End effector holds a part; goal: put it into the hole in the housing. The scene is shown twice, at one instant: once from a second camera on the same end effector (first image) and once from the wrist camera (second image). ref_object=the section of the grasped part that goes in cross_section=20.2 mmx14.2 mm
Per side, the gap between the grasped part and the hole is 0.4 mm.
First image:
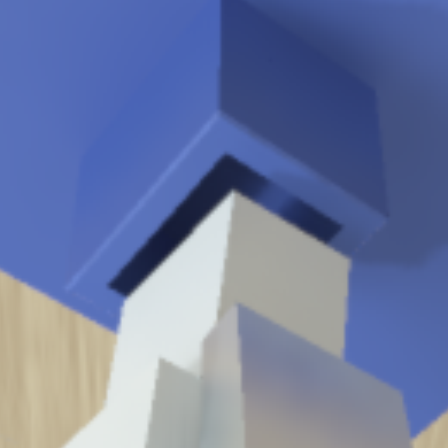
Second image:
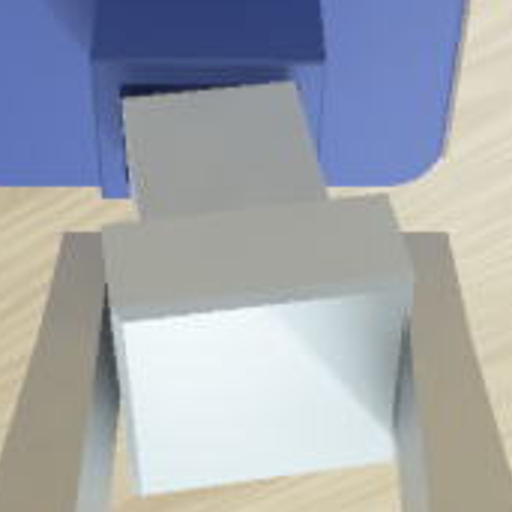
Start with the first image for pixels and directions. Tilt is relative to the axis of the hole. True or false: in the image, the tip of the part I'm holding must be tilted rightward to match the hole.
False

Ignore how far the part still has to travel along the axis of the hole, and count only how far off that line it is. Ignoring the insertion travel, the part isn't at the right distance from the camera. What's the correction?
Bring it closer to the camera.

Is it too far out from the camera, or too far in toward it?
Too far out from the camera, 1 mm.

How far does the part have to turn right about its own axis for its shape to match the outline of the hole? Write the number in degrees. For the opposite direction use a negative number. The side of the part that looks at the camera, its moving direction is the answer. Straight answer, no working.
1

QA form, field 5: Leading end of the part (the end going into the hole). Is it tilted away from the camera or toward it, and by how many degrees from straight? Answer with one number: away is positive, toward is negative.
-6°

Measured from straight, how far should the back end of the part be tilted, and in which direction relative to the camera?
6°, toward the camera

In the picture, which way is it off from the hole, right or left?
right

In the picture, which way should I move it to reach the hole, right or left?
left

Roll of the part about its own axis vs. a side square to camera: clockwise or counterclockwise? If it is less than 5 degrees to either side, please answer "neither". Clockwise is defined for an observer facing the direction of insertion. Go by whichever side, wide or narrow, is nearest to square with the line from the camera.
Clockwise
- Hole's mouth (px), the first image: [223, 257]
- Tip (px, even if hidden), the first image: [234, 273]
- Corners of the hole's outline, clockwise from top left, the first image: [225, 151], [344, 226], [220, 350], [106, 286]
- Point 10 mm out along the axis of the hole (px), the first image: [221, 320]
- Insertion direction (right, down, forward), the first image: [0.02, -0.73, 0.69]
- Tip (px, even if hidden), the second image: [209, 131]
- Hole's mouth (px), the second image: [209, 134]
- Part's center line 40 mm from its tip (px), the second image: [263, 384]
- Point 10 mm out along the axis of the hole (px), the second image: [208, 188]
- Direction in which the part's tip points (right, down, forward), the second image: [-0.17, -0.71, 0.68]
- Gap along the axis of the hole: 1 mm
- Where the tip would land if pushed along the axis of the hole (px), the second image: [209, 124]
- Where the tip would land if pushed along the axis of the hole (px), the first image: [235, 264]

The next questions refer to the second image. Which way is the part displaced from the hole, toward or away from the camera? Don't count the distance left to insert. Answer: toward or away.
toward

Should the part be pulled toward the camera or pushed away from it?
pushed
